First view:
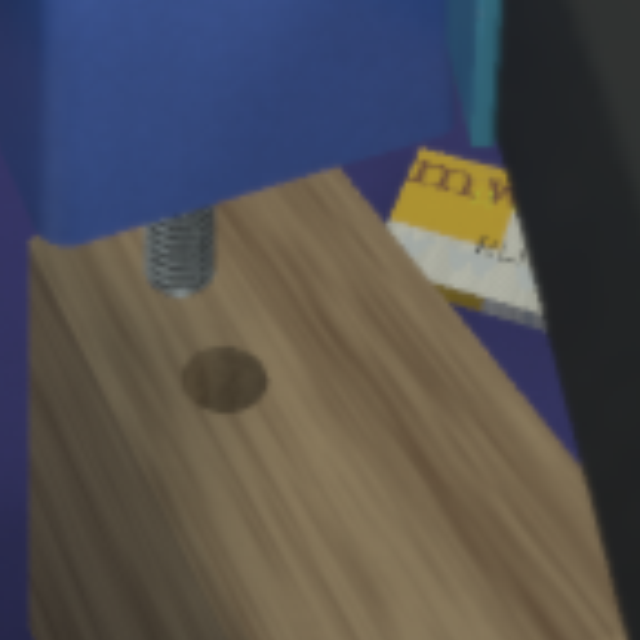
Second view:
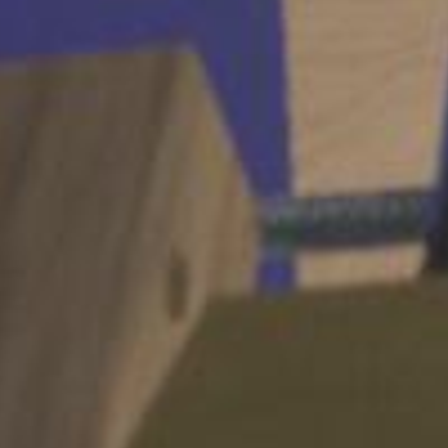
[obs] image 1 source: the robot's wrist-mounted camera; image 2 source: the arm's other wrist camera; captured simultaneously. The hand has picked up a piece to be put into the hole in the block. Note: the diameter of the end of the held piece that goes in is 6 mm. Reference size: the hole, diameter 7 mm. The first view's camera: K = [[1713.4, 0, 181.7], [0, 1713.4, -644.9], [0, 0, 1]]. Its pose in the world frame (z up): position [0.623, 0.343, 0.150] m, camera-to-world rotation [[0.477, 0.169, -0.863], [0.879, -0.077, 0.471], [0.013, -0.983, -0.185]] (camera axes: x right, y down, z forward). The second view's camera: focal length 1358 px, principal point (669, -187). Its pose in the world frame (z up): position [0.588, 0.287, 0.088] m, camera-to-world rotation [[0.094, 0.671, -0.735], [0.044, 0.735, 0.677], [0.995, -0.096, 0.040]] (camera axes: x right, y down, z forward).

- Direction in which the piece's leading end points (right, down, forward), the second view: [-1.00, 0.09, 0.03]
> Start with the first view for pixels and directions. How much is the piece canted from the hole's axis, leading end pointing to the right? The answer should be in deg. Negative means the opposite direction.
1
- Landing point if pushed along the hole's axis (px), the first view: (178, 359)
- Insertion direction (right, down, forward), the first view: [-0.01, 0.98, 0.19]
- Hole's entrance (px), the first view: (224, 378)
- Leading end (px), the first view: (180, 270)
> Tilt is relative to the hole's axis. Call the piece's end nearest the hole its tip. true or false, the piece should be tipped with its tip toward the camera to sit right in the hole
true
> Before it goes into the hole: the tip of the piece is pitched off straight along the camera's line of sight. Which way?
Away from the lens
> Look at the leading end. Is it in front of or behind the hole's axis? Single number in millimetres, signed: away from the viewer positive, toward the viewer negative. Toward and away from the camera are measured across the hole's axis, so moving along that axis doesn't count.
1.9
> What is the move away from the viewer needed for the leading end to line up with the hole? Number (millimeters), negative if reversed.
-1.9
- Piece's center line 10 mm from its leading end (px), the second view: (366, 220)
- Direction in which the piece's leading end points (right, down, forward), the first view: [0.00, 0.97, 0.25]
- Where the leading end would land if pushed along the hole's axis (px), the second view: (177, 238)
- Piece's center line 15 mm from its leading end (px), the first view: (180, 112)
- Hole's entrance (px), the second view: (177, 284)
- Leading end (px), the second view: (263, 228)
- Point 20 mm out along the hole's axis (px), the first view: (229, 157)
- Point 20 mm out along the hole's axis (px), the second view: (389, 261)
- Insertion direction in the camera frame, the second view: [-0.99, 0.10, -0.04]
